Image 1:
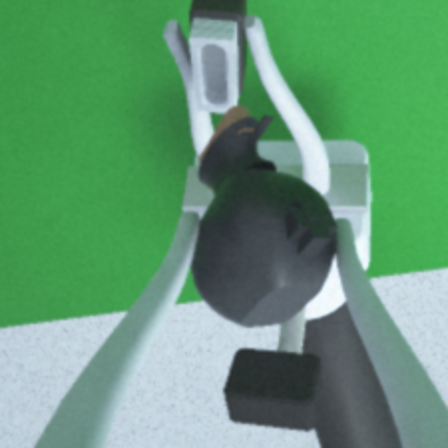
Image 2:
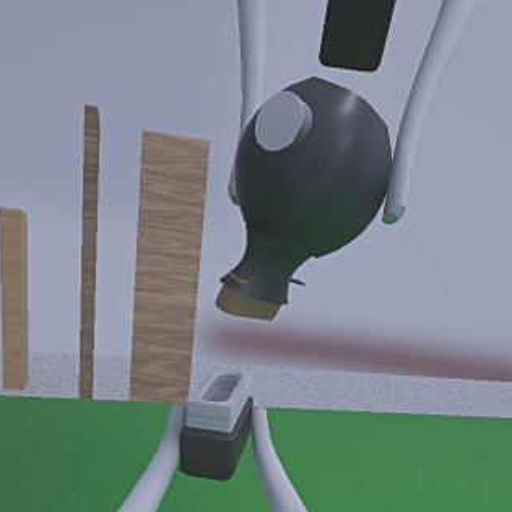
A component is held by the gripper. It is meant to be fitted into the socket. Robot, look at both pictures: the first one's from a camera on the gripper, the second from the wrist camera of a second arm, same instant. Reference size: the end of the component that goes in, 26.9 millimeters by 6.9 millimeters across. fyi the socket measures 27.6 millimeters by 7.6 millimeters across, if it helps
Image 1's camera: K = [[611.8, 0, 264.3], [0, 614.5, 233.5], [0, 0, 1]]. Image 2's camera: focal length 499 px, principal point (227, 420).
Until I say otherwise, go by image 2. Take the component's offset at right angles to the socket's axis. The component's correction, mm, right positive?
-5.4 mm
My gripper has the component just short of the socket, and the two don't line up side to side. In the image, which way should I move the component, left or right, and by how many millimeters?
Left, 5.4 mm
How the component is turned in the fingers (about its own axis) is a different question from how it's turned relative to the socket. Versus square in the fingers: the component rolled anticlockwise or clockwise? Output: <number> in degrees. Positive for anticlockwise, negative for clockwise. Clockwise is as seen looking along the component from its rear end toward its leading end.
-28
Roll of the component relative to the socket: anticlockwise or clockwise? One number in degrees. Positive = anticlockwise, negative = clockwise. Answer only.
-27
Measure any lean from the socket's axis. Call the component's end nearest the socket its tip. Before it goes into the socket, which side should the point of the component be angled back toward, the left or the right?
It should be angled back toward the right.
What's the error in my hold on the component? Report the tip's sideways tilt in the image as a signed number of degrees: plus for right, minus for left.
-22°
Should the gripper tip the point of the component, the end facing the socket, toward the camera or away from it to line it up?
Toward the camera
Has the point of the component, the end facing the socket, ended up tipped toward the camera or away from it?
Away from it
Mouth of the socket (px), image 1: (214, 78)
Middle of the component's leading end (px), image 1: (222, 135)
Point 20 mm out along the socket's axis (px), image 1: (205, 129)
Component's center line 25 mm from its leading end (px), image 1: (245, 204)
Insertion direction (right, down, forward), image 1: [0.09, -0.88, 0.47]
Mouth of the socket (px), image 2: (221, 384)
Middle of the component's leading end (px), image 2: (245, 312)
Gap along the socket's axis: 22.4 mm
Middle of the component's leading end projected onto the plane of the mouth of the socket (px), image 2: (239, 385)
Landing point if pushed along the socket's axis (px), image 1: (230, 77)
